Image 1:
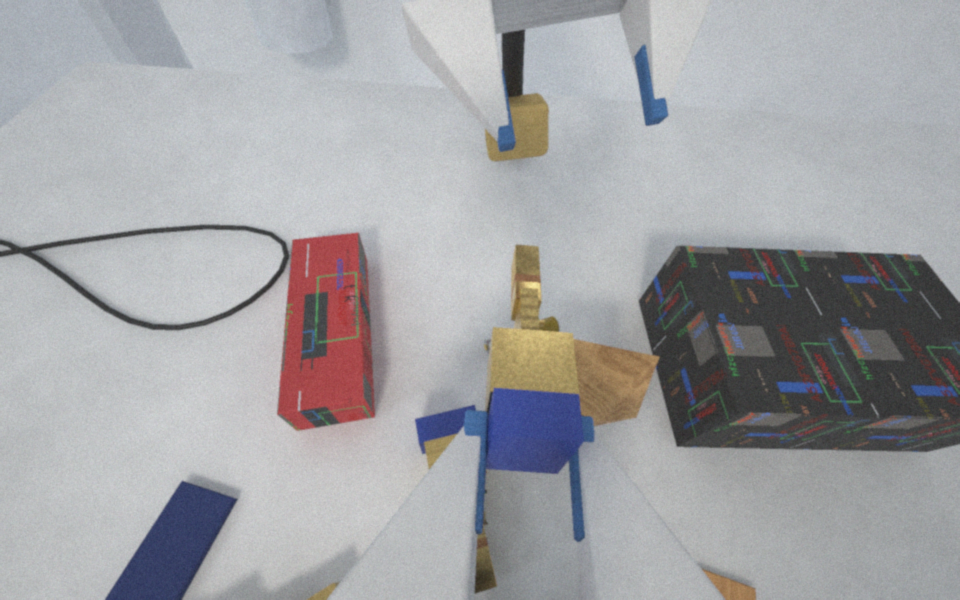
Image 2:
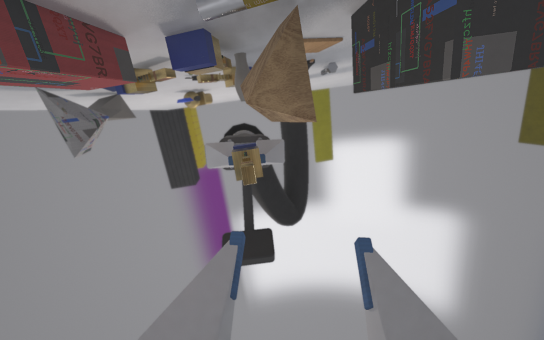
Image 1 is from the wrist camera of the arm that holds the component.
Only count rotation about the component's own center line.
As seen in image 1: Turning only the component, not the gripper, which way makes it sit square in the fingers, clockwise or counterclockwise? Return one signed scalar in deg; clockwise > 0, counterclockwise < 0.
-6
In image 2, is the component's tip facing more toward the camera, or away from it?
Toward
